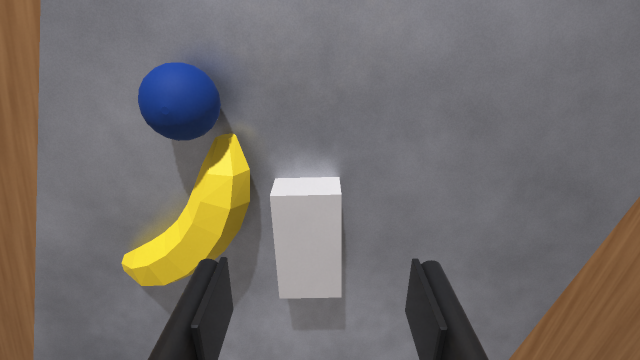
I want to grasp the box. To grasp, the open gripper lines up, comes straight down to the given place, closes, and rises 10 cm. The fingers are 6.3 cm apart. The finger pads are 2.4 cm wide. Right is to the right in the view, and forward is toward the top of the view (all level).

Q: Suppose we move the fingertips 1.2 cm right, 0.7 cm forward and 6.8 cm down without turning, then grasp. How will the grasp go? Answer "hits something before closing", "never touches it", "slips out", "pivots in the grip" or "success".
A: hits something before closing
